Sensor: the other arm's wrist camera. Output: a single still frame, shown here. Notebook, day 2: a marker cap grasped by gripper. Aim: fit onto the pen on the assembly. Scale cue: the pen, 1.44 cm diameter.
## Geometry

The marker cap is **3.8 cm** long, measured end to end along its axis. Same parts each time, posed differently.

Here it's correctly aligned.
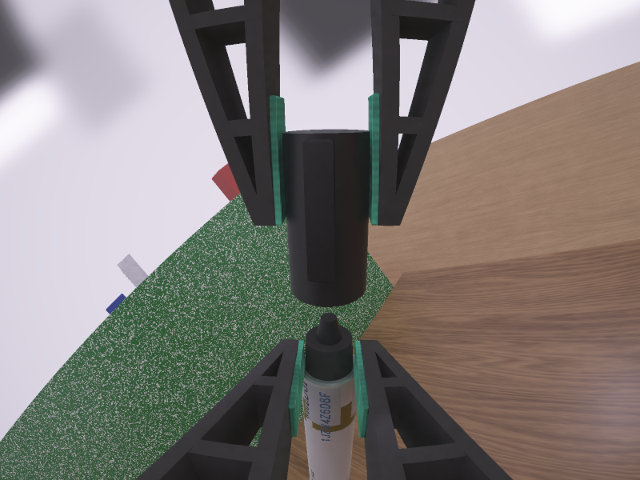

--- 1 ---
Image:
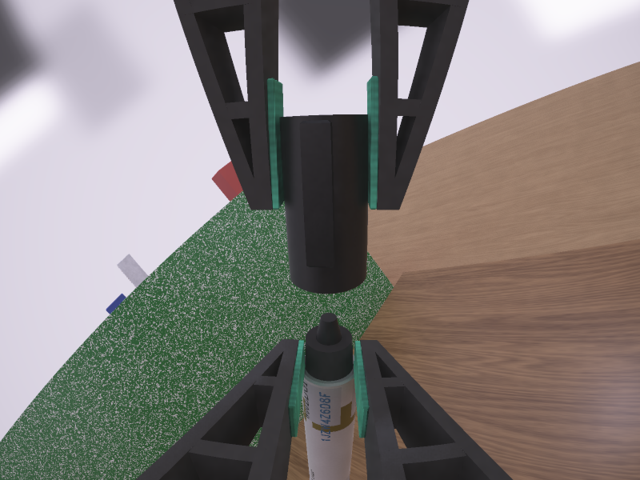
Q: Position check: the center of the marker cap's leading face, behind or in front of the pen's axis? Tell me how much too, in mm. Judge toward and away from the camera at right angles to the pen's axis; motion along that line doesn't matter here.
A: 0.0 mm
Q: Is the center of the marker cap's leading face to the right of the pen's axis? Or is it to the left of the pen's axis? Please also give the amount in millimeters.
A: 0.0 mm
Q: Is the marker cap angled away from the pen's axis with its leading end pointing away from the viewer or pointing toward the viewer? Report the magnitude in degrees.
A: 0°
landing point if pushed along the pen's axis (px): (328, 317)
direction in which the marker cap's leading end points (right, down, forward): [0.03, 0.93, 0.37]

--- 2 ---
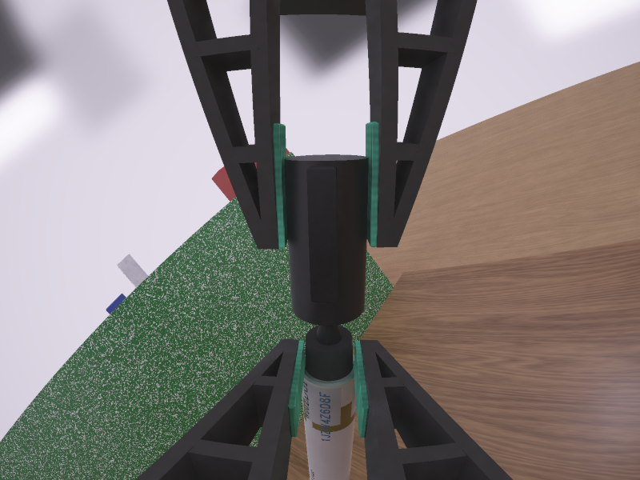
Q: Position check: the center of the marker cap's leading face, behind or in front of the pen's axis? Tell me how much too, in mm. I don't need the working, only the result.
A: 0.3 mm behind
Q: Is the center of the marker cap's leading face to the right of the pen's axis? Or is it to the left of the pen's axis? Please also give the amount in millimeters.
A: 0.1 mm left
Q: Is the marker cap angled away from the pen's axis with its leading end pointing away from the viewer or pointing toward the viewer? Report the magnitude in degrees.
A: 3° toward
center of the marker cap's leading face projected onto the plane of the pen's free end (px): (328, 316)
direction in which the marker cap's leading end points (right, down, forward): [0.02, 0.95, 0.32]

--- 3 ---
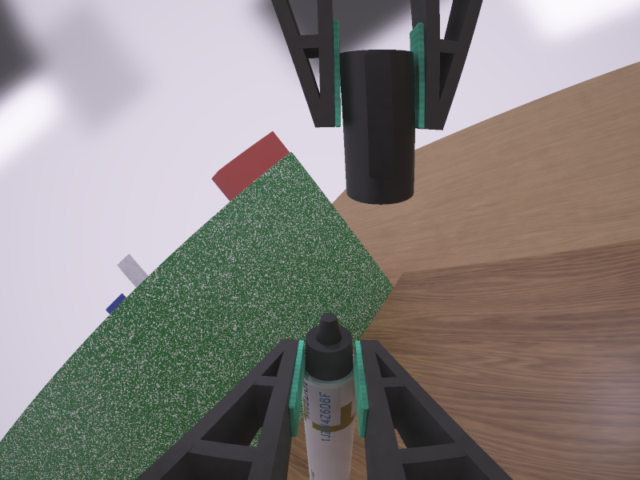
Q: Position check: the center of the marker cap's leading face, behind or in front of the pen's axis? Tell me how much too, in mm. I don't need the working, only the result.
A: 18.1 mm behind
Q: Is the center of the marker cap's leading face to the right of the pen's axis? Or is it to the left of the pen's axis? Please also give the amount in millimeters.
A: 13.2 mm right
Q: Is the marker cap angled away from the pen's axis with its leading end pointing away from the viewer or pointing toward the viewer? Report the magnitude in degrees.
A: 6° away
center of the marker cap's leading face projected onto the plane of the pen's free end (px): (375, 285)
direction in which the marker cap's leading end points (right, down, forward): [0.07, 0.88, 0.46]

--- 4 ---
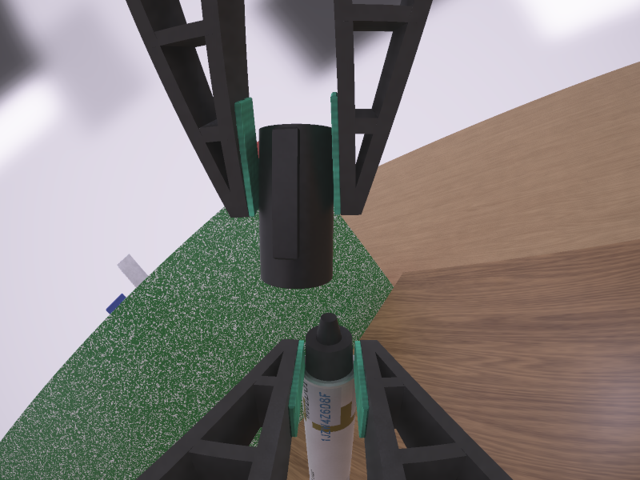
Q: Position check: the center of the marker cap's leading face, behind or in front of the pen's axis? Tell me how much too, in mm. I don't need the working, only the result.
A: 4.7 mm behind
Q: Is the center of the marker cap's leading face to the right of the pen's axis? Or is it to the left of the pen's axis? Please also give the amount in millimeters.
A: 8.1 mm left
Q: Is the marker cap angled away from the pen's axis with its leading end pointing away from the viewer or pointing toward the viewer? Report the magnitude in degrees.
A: 11° toward
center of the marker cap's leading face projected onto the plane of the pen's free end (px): (298, 308)
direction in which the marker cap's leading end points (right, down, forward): [-0.01, 0.98, 0.19]

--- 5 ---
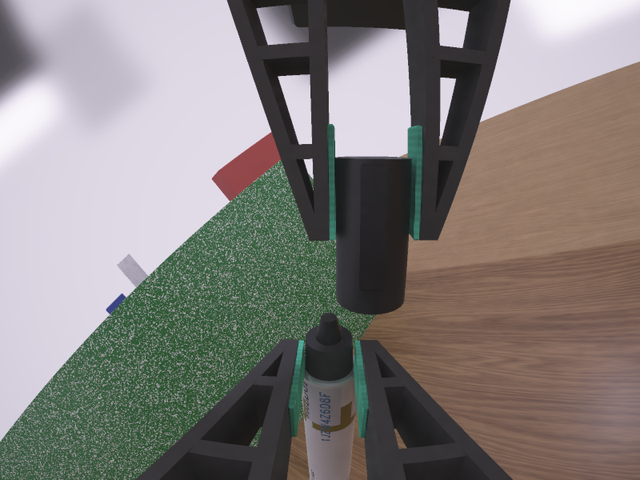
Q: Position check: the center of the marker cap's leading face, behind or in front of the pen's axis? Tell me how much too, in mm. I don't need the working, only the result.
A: 6.0 mm behind
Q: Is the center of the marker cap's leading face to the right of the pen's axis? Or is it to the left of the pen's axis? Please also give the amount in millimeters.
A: 11.2 mm right
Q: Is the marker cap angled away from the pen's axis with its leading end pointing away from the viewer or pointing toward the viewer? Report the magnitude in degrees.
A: 5° toward
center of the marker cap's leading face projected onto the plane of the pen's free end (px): (369, 306)
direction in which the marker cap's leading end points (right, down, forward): [0.02, 0.96, 0.28]

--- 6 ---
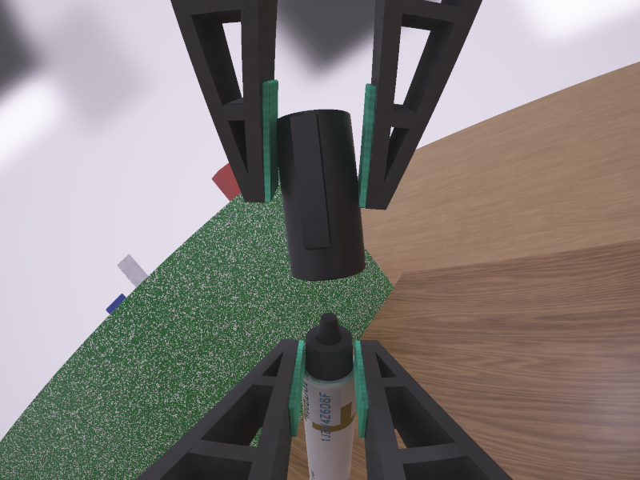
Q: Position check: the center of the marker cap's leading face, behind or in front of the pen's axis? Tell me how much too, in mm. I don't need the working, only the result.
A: 2.0 mm behind
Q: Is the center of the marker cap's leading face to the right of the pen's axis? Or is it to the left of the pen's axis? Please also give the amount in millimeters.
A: 0.1 mm right
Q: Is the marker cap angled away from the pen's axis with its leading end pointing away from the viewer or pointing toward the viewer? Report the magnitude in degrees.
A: 13° toward
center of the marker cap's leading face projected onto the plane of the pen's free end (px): (328, 313)
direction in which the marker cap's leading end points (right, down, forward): [0.11, 0.98, 0.14]

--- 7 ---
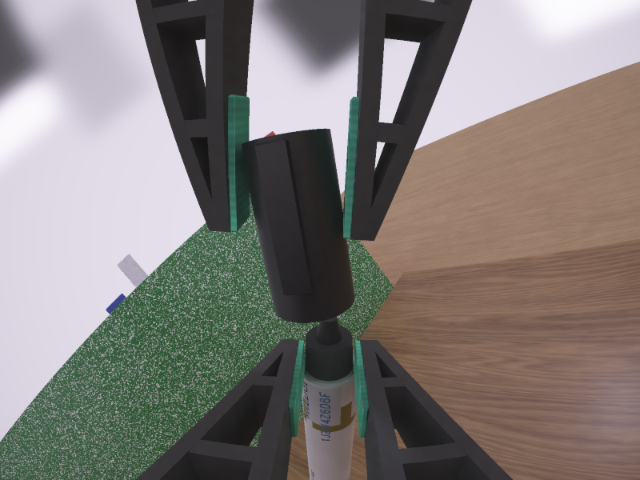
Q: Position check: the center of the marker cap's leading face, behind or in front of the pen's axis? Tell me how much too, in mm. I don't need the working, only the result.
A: 7.1 mm in front
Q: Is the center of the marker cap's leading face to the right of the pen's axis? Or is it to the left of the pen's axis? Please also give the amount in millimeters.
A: 3.4 mm left
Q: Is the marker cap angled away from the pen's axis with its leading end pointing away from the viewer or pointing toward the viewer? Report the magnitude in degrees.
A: 7° toward
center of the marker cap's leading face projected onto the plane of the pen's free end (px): (315, 333)
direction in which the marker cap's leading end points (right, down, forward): [0.16, 0.95, 0.25]
